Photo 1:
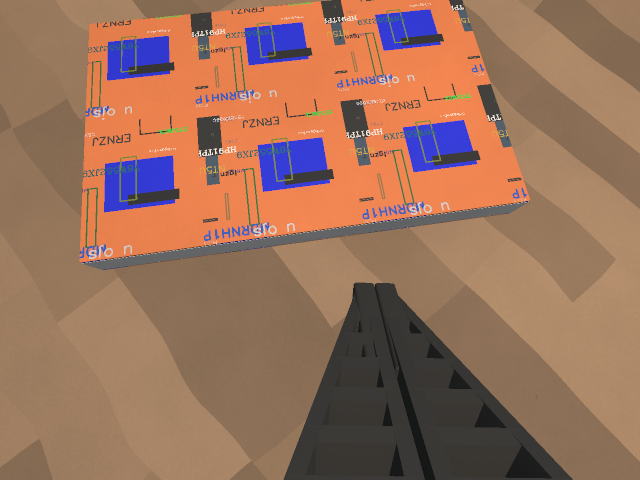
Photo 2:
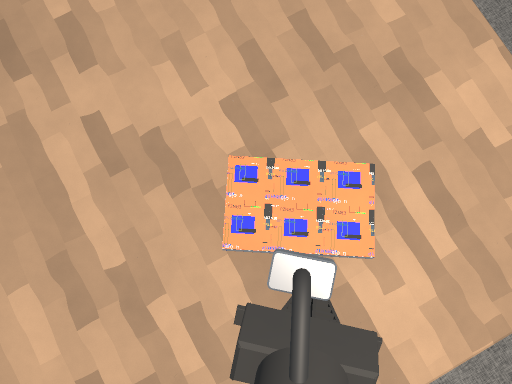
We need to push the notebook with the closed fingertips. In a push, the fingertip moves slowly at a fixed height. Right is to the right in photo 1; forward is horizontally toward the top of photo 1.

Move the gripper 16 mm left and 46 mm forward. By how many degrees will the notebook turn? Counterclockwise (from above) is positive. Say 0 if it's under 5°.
0

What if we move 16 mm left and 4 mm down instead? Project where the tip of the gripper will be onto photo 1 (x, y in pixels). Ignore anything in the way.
(323, 306)

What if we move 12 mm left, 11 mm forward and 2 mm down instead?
(334, 273)

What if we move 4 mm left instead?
(358, 305)

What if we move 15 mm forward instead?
(369, 259)
